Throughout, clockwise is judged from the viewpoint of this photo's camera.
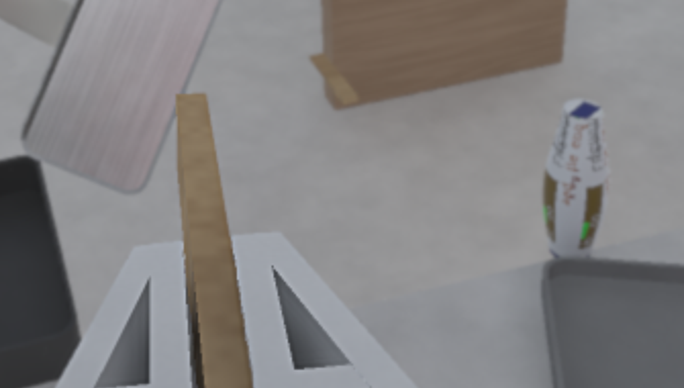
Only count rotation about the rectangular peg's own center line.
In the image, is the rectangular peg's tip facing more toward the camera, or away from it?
Away
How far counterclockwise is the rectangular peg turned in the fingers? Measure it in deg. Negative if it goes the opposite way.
-5
